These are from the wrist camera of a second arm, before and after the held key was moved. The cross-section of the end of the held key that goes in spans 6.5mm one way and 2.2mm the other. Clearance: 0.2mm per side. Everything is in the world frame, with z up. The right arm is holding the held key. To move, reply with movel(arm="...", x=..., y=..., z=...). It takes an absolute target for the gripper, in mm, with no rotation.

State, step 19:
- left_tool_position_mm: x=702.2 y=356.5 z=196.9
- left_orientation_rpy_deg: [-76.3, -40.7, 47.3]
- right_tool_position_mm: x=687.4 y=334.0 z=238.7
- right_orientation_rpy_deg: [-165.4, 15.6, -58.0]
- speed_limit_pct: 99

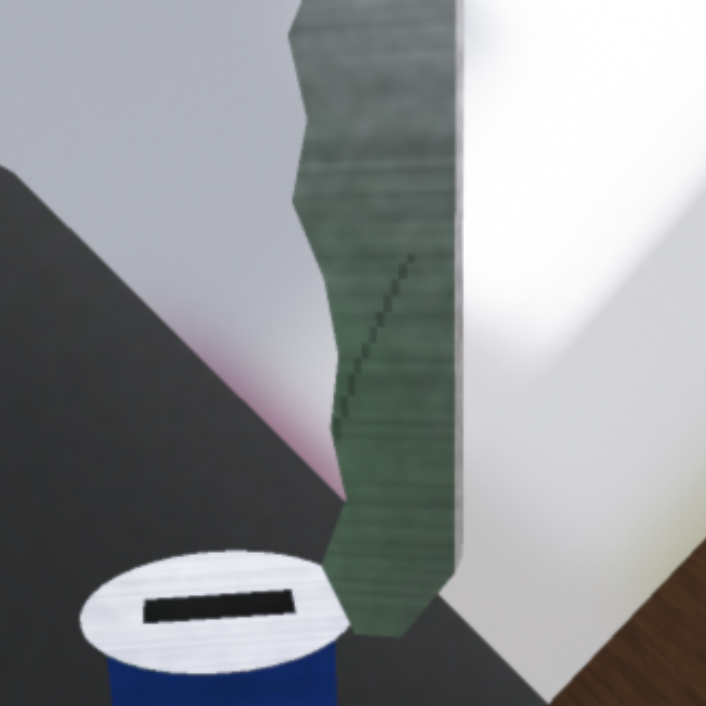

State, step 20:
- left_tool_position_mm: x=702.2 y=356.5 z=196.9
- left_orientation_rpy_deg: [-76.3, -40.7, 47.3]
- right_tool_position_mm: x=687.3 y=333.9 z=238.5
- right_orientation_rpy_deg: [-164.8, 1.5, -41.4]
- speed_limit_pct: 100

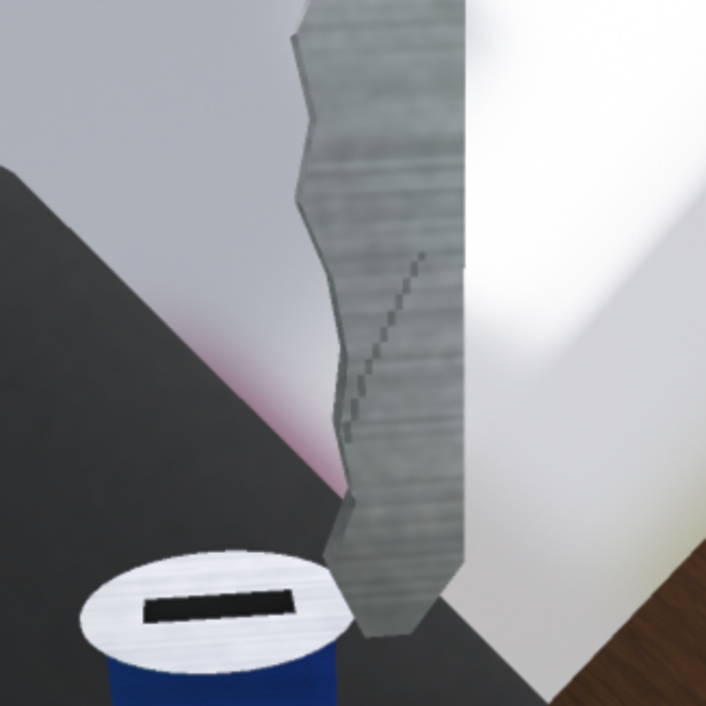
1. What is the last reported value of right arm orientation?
[-164.8, 1.5, -41.4]
